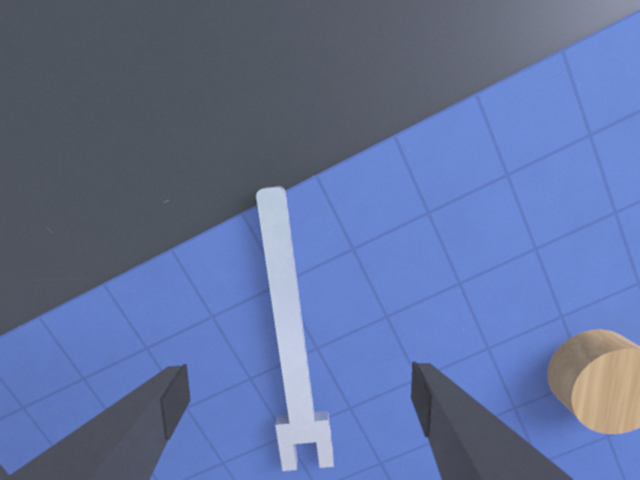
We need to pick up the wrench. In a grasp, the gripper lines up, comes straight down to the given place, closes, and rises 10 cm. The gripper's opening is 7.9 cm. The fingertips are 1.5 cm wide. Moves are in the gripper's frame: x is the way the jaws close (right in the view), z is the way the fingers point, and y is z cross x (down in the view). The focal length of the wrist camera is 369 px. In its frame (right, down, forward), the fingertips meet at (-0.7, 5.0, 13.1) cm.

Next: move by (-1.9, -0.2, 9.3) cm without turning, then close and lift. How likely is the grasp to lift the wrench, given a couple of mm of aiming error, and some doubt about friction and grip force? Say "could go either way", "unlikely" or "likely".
unlikely
